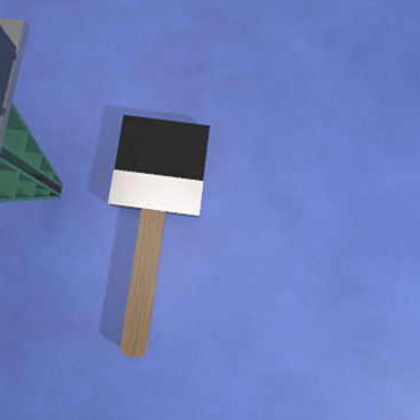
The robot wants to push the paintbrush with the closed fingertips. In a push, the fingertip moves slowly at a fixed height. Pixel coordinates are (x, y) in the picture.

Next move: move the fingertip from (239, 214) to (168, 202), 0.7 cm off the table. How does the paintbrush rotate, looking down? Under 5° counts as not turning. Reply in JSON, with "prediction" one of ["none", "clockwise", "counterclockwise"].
{"prediction": "none"}

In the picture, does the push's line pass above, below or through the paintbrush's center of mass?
Through it

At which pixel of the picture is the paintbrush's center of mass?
(155, 201)

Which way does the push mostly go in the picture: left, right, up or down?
left
